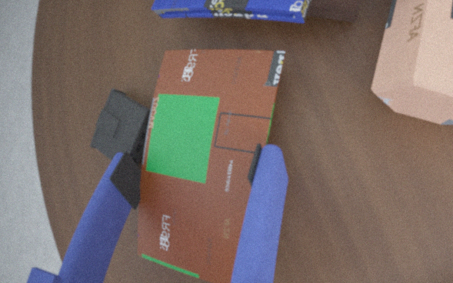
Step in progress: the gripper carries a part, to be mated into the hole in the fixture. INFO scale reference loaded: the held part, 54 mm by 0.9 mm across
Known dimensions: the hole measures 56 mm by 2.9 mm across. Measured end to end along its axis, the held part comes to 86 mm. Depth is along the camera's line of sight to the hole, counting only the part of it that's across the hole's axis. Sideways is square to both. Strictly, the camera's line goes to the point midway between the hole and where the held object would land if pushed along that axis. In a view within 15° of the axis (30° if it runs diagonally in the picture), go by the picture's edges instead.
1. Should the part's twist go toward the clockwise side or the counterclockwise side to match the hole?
clockwise
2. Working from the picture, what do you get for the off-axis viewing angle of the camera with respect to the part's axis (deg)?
72 degrees
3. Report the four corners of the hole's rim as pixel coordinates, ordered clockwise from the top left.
(159, 12), (293, 14), (294, 18), (163, 15)
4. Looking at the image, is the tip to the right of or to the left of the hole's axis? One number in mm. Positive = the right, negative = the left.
4
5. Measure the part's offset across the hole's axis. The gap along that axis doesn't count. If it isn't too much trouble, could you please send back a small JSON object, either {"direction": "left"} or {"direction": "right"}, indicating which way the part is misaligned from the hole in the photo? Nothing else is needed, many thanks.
{"direction": "right"}
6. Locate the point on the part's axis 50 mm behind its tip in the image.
(192, 182)
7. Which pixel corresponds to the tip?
(218, 49)
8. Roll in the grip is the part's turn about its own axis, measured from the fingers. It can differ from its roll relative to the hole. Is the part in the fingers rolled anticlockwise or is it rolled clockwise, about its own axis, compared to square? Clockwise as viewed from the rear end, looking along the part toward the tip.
Anticlockwise
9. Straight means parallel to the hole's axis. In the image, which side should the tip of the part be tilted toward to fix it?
Right
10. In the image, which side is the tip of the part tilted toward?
Left
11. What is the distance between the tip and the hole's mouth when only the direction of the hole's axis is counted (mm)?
11 mm
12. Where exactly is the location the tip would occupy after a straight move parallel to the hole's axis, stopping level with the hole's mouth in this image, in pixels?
(227, 23)
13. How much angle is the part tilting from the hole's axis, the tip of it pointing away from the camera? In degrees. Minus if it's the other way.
-1
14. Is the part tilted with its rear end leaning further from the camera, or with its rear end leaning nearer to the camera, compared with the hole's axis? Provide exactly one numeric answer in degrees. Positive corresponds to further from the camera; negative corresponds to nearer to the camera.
1
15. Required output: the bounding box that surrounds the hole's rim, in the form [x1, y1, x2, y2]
[159, 12, 294, 18]
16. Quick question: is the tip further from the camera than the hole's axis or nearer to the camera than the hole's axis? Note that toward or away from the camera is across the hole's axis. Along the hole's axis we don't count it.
Further
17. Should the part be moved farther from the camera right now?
No
